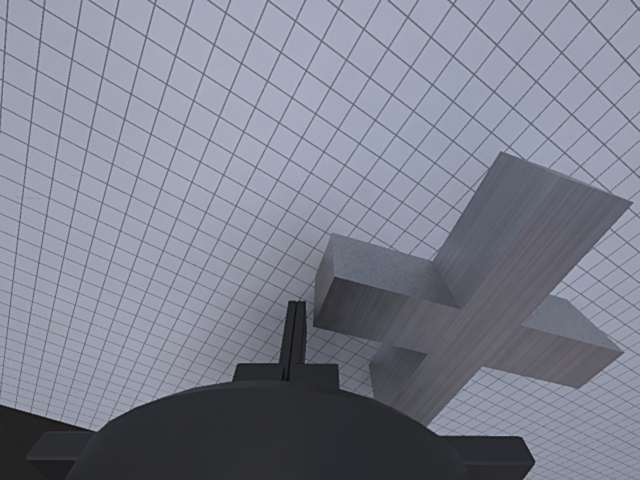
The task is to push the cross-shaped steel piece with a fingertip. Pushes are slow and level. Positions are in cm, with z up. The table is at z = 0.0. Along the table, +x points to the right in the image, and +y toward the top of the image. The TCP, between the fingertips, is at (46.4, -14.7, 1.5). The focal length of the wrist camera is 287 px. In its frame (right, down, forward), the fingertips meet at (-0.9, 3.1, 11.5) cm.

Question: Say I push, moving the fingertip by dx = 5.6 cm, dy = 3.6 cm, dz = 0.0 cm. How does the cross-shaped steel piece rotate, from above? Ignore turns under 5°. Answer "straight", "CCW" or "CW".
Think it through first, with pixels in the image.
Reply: The push goes from (298, 316) to (460, 240).
In the image, it goes mostly right.
The center of mass is at (456, 311).
The push's line passes above the center of mass.
Pushing right, above the center of mass, turns it clockwise.
Answer: CW

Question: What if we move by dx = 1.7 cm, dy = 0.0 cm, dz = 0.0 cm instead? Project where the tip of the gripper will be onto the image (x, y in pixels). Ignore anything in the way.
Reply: (339, 316)
